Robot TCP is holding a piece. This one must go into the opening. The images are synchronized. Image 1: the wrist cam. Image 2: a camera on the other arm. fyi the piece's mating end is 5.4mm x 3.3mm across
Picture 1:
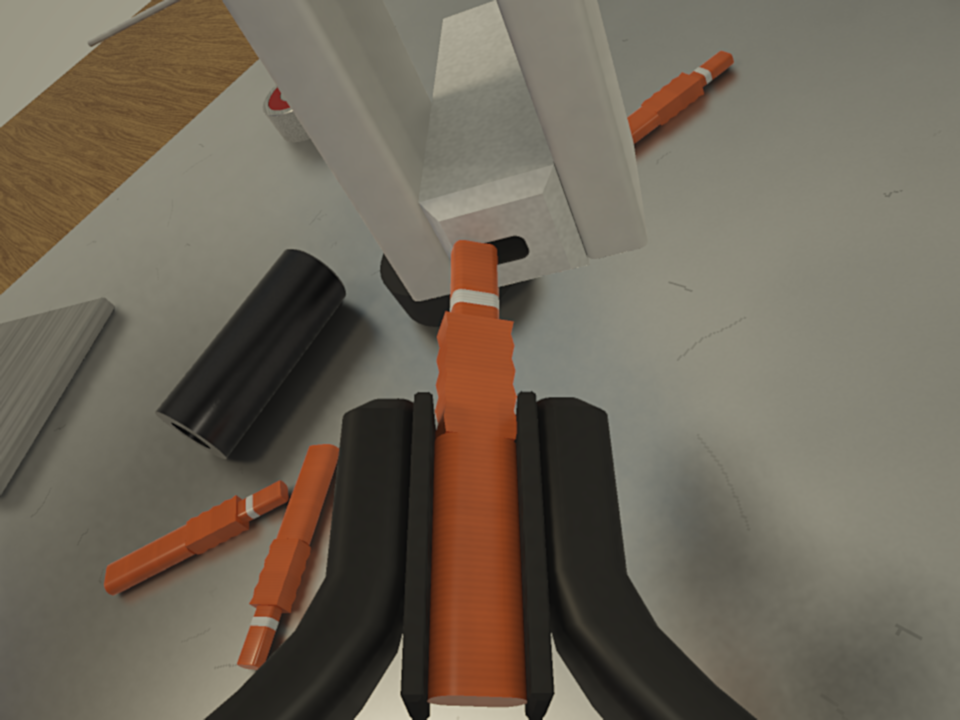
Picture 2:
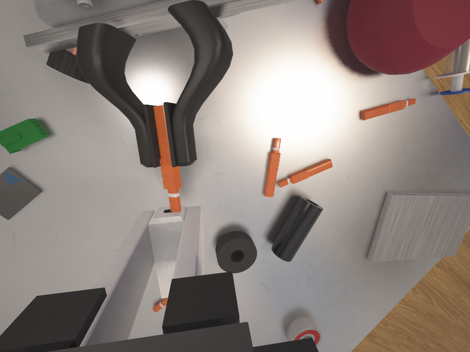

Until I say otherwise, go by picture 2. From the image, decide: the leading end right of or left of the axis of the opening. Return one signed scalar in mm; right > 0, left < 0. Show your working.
Leading end at (176, 210), opening at (169, 210)
Gap along the axis ≈ 0.3 mm
Pushed straight in, it lands at (176, 211)
Its miss has a component of 6.1 px right
Scale that way ≈ 2.06 px/mm
Offset = 6.1 / 2.06 = 3.0 mm
Answer: 3.0
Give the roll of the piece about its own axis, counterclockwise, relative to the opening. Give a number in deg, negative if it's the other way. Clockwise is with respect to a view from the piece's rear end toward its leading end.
-35
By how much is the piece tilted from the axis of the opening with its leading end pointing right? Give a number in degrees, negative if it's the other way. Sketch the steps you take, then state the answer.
Leading end at (176, 210)
50 mm back along its center line: (161, 107)
If it were straight, that would be at (161, 107)
The difference has a component of 0.1 px left
At about 2.34 px/mm, that's 0.1 / 2.34 = 0.0 mm
Its rear end leans asin(0.0 / 50) = 0° that way
Answer: 0
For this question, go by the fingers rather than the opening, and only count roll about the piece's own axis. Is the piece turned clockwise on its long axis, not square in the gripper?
Yes
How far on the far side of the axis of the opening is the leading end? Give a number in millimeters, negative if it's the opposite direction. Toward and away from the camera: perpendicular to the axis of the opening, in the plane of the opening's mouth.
-2.1
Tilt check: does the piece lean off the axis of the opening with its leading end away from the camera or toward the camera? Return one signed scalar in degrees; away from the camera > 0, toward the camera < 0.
-5
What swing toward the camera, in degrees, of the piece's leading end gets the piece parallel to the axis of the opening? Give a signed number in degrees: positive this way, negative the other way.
-5
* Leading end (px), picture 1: (474, 250)
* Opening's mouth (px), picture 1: (503, 251)
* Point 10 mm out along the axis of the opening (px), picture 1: (502, 311)
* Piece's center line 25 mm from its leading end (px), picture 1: (475, 430)
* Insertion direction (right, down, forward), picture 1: [0.04, -0.78, 0.63]
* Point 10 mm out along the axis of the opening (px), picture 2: (167, 192)
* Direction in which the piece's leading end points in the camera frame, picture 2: [0.07, 0.97, 0.21]
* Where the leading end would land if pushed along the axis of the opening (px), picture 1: (474, 248)
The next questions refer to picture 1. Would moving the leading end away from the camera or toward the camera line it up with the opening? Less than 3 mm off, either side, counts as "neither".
neither
